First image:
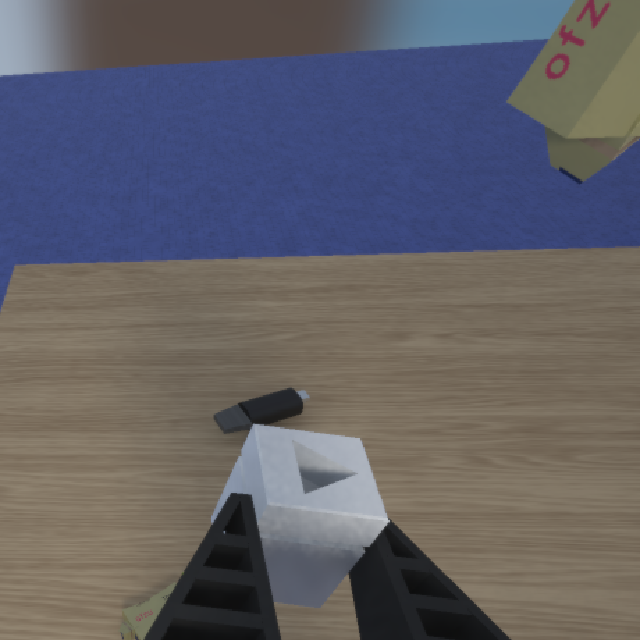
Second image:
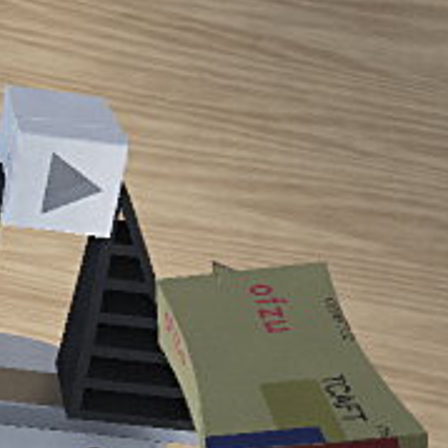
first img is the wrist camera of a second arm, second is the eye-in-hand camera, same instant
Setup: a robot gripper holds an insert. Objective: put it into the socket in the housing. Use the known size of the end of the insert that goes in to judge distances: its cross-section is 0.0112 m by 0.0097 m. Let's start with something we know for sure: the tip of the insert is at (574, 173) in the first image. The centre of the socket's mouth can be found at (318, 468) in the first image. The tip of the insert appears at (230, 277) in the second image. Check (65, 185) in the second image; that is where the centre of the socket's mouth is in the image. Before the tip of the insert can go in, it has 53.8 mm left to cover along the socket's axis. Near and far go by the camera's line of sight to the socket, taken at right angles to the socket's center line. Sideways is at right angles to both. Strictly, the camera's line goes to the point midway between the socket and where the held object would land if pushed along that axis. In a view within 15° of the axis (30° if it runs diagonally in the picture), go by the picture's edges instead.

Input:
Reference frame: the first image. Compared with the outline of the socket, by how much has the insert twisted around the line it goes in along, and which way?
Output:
Anticlockwise, 16.2°.
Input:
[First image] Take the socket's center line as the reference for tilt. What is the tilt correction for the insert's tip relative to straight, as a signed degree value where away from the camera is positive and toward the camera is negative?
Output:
-4.2°
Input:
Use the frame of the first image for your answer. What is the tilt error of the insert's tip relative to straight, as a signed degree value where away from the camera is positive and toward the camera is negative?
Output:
+4.2°
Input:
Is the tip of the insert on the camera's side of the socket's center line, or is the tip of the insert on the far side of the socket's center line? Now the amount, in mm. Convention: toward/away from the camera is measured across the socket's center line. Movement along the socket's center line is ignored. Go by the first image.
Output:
15.7 mm to the far side
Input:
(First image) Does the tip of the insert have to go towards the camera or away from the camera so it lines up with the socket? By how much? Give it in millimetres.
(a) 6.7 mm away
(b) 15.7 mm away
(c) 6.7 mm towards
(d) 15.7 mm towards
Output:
d
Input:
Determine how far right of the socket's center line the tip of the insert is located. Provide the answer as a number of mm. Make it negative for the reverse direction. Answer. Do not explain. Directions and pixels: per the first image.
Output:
7.7
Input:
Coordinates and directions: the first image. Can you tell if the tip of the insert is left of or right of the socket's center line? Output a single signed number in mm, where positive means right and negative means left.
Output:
7.7
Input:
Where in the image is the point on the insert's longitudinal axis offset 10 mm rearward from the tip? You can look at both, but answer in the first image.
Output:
(627, 95)
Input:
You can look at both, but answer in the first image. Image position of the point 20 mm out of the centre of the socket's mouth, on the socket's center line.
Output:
(365, 388)
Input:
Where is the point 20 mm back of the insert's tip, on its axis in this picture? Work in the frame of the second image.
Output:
(261, 352)
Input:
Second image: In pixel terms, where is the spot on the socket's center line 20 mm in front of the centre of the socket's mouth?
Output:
(80, 227)
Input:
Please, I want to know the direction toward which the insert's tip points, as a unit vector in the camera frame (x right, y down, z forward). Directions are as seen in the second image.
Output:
[0.03, -0.46, 0.89]
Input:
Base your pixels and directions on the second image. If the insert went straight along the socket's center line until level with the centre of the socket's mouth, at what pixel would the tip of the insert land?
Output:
(154, 153)
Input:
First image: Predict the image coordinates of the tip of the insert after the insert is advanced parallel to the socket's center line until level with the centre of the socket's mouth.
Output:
(387, 444)
